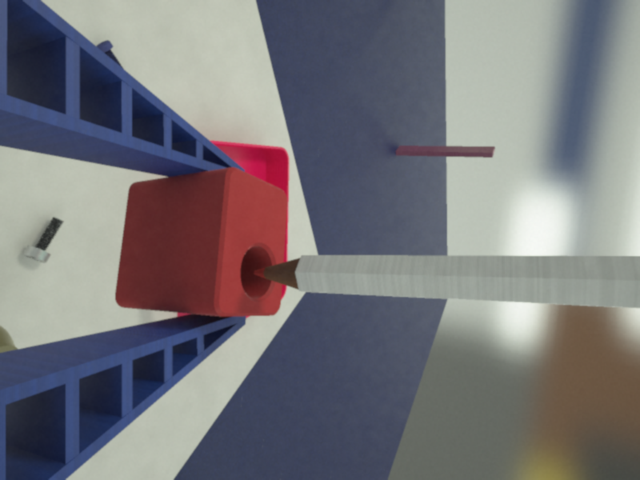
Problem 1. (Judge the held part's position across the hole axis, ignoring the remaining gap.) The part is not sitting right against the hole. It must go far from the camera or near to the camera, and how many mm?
Far from the camera, by 2.2 mm.
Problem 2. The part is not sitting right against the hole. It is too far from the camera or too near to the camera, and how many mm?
Too near to the camera, by 2.2 mm.
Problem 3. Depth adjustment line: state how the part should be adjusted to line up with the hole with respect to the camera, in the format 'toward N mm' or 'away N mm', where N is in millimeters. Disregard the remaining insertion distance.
away 2.2 mm
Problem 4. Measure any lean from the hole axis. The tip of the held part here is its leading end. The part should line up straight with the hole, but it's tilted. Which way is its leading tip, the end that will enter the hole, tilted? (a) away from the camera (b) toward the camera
b
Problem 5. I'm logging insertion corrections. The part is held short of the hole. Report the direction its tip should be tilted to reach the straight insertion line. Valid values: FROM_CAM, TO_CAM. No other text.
FROM_CAM
